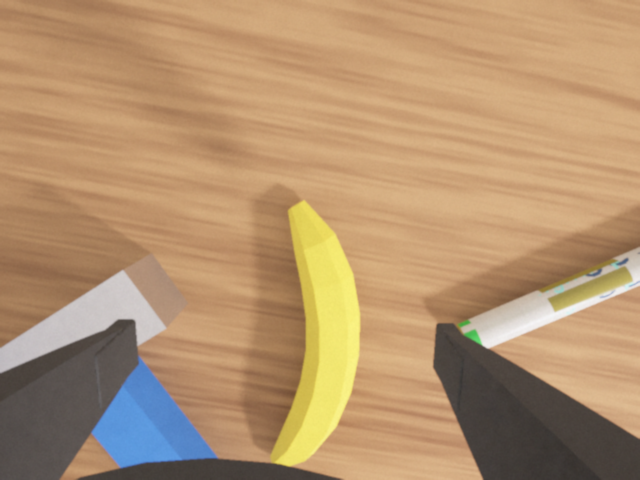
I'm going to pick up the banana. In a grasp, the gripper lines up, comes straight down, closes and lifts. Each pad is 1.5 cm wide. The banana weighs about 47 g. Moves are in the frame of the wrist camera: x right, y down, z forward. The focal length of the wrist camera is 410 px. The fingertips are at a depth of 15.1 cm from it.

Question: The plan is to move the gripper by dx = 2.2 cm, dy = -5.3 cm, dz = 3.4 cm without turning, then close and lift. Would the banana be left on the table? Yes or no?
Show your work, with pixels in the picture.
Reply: Open fingertips: (219, 205) and (460, 209)
Their height above the table: 1.6 cm
Way in: clear.
Between the pads: nothing. They close 0.3 cm short of it.
Answer: Yes
